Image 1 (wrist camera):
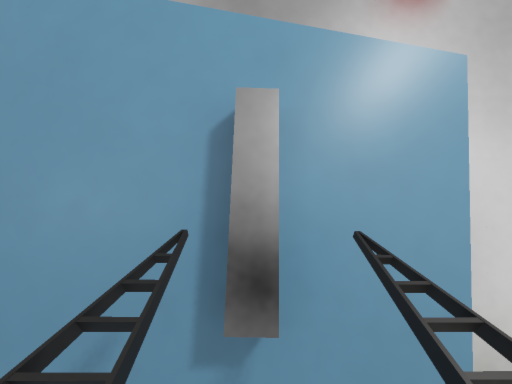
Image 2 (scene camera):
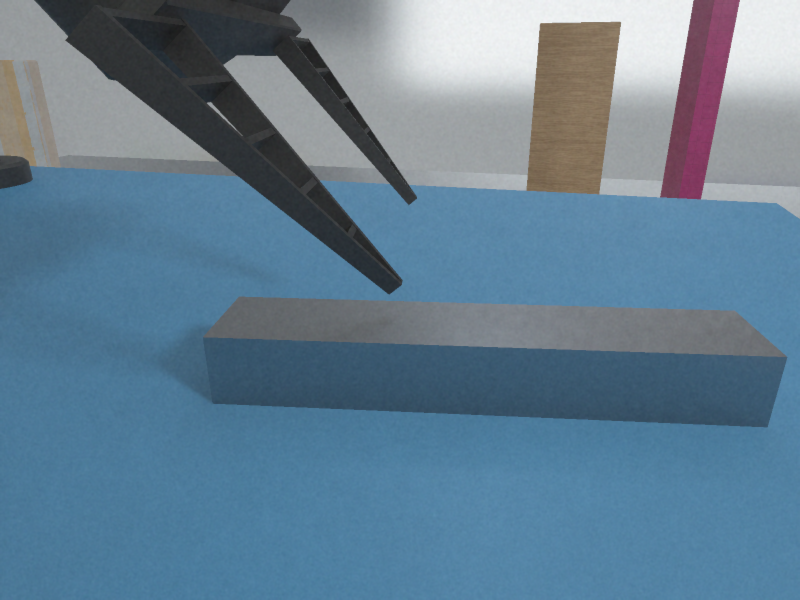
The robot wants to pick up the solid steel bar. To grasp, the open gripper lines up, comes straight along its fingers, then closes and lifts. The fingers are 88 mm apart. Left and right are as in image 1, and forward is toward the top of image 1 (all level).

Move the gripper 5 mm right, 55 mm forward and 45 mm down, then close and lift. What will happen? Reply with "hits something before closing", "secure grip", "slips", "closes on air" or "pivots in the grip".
pivots in the grip

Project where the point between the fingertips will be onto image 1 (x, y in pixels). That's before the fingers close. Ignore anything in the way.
(271, 162)

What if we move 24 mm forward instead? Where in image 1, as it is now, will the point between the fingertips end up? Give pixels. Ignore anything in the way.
(270, 188)

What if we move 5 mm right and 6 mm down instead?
(279, 232)

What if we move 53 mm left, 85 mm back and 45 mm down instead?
(188, 361)

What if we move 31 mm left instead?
(212, 233)

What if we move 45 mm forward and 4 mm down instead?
(269, 155)

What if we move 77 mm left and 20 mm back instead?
(119, 273)
